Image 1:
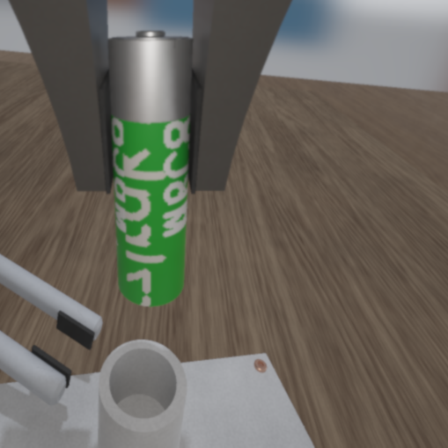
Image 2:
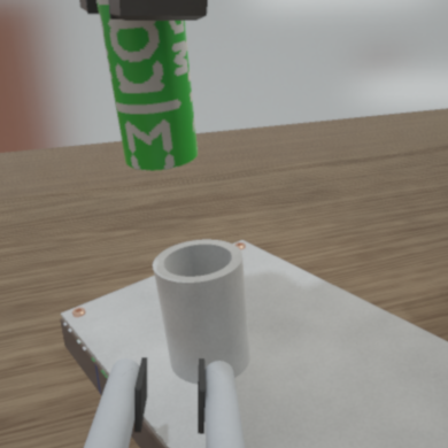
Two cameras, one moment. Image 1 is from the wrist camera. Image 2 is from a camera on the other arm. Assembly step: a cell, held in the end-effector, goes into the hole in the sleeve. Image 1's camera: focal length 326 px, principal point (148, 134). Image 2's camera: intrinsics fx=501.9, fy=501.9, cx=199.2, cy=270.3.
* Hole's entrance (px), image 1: (143, 380)
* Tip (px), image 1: (150, 280)
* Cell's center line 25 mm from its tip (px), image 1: (150, 201)
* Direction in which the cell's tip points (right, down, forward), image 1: [0.00, 0.95, 0.32]
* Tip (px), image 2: (161, 158)
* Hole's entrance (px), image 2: (197, 259)
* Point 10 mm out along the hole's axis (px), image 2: (193, 227)
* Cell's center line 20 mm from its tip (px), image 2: (150, 75)
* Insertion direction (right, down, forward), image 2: [0.11, 0.87, 0.48]
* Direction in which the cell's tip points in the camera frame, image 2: [0.09, 0.84, 0.53]
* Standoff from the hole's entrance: 30.6 mm
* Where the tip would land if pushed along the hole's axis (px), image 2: (178, 264)
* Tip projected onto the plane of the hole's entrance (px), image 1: (144, 360)
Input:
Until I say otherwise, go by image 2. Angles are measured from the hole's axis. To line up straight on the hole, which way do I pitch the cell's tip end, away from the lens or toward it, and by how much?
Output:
Toward the lens, 4°
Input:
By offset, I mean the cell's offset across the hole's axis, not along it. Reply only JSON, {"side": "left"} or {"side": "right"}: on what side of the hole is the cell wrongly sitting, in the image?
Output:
{"side": "left"}
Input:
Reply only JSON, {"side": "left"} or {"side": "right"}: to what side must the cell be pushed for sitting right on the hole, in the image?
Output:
{"side": "right"}
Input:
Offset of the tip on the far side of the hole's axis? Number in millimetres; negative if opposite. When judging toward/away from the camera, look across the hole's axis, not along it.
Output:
-1.5
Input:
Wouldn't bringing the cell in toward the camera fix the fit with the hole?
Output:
No
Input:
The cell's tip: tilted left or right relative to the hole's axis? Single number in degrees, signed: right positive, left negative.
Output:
-1
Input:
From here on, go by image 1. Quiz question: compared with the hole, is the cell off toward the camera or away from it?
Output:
Away from it
